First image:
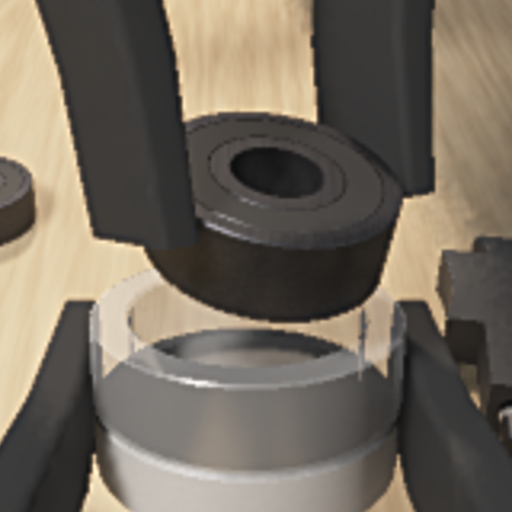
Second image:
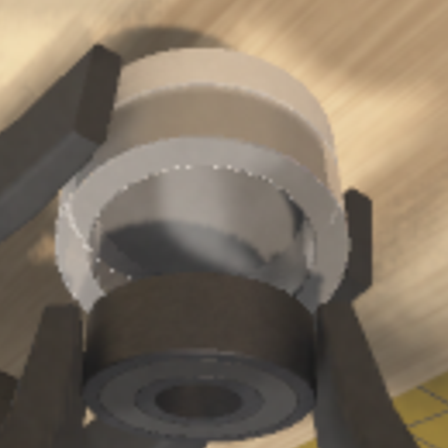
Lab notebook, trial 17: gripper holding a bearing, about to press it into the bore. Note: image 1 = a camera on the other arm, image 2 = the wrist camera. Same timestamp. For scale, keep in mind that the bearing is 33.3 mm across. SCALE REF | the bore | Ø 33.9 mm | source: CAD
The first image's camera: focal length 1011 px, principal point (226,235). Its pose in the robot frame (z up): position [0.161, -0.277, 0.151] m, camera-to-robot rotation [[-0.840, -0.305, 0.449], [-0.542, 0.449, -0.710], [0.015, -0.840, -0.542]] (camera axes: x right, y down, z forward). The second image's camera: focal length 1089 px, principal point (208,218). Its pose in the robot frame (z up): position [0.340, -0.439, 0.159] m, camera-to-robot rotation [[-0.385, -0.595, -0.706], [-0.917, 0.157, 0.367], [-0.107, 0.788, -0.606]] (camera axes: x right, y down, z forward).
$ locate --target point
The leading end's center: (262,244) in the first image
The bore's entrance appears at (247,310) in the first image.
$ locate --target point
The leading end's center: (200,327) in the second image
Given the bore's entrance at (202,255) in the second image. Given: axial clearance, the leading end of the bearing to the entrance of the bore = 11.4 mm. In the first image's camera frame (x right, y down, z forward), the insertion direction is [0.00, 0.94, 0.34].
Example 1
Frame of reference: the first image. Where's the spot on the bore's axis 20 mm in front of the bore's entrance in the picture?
(248,176)

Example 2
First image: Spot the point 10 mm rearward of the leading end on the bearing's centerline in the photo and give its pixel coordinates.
(275,182)

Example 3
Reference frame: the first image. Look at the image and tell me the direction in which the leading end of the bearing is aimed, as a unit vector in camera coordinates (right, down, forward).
[-0.14, 0.82, 0.56]

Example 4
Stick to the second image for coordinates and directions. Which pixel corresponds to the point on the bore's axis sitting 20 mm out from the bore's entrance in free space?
(202,354)

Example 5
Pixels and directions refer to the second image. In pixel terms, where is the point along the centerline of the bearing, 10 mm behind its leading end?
(198,391)

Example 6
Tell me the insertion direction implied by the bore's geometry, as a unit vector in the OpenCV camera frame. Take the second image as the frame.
[-0.01, -0.66, 0.75]

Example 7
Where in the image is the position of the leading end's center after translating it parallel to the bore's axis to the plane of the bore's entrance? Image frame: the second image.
(200,273)

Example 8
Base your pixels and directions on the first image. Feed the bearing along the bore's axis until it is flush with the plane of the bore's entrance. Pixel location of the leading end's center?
(261,320)

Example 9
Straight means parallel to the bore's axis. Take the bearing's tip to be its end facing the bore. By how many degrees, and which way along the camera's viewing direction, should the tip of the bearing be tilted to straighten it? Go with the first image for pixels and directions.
14° toward the camera

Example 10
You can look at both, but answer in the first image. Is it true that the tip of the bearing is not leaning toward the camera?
Yes

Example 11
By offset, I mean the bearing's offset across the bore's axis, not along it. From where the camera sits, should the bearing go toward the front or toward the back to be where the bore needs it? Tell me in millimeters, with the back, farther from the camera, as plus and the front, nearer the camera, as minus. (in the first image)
+3 mm

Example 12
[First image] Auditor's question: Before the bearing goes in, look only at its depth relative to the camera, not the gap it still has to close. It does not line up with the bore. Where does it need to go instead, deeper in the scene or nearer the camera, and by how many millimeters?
Deeper in the scene, 3 mm

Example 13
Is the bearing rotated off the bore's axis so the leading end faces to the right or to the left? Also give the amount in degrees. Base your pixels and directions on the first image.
left, 9°
